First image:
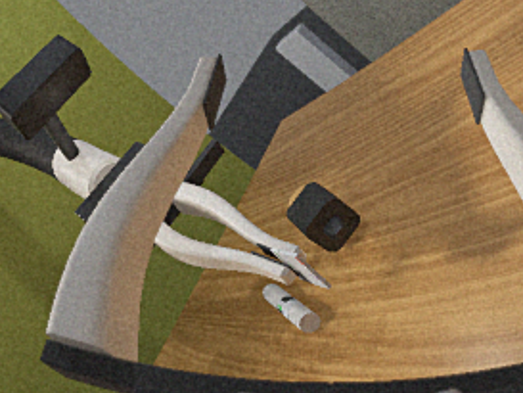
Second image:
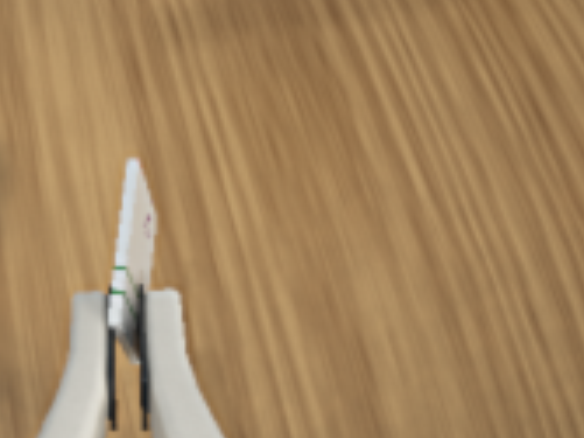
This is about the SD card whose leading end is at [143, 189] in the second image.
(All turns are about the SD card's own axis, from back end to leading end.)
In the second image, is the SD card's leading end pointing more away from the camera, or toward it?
away
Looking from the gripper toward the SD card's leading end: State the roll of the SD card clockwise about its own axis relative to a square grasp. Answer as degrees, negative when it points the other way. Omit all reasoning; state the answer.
-9
